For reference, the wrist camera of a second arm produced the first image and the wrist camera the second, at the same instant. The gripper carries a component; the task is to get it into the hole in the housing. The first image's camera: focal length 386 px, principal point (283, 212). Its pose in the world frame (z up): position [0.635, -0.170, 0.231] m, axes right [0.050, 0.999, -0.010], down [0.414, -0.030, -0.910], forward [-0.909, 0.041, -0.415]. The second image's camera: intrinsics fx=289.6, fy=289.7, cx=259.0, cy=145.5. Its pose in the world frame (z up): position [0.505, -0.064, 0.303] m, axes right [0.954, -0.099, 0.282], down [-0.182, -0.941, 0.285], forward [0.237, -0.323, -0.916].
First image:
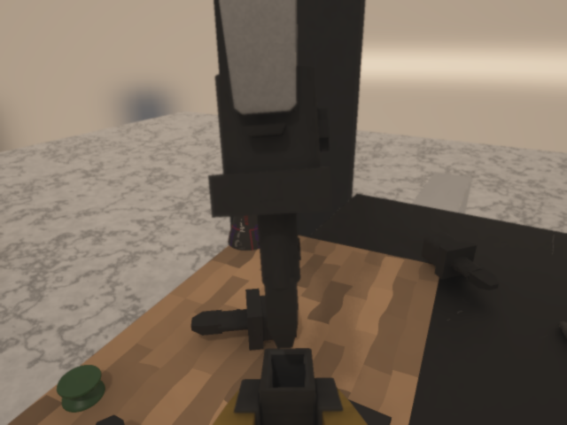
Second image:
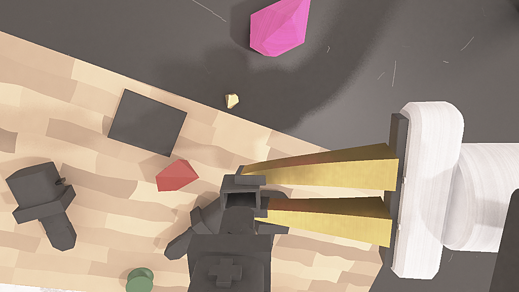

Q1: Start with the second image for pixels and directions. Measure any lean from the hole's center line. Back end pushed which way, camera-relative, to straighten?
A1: Toward the camera.
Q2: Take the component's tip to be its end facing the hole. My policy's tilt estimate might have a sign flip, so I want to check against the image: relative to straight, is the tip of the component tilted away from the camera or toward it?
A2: The tip is tilted toward the camera.
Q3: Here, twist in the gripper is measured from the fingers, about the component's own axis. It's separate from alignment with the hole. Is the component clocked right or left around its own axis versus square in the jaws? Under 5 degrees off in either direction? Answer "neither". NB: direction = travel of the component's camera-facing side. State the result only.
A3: neither
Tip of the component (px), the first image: (285, 341)
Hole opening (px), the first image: (287, 367)
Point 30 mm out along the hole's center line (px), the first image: (285, 286)
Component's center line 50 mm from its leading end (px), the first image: (275, 199)
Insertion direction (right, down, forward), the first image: [0.02, 0.99, 0.14]
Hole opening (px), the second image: (240, 201)
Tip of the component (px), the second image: (240, 209)
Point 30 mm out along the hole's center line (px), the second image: (237, 226)
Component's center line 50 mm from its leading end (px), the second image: (232, 265)
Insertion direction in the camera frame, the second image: [0.00, -0.32, 0.95]
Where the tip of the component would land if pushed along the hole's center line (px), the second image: (241, 201)
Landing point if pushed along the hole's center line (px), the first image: (286, 368)
